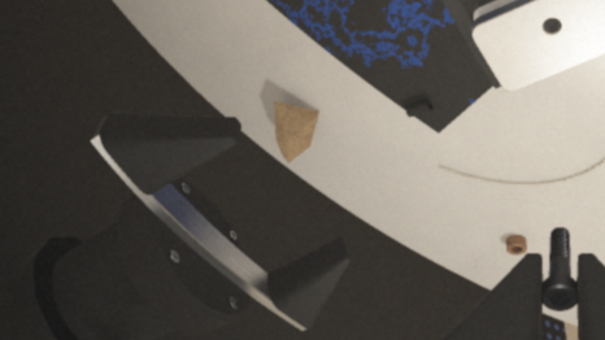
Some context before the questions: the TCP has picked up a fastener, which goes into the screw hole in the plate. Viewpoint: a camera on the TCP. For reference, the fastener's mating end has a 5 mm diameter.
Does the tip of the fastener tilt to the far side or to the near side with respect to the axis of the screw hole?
far side
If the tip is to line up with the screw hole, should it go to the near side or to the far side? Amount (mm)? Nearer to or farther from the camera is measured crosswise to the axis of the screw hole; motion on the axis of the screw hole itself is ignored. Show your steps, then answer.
Tip at (560, 234), screw hole at (552, 26)
Gap along the axis ≈ 78.0 mm
Pushed straight in, it lands at (534, 67)
Its miss has a component of 37.1 px to the far side
Scale that way ≈ 2.28 px/mm
Offset = 37.1 / 2.28 = 16.3 mm
Final answer: near side, 16.3 mm
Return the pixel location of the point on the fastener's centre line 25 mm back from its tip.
(559, 299)
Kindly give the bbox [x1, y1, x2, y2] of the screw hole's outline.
[543, 18, 560, 34]
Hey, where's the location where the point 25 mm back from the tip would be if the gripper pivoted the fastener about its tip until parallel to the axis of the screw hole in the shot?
(574, 321)
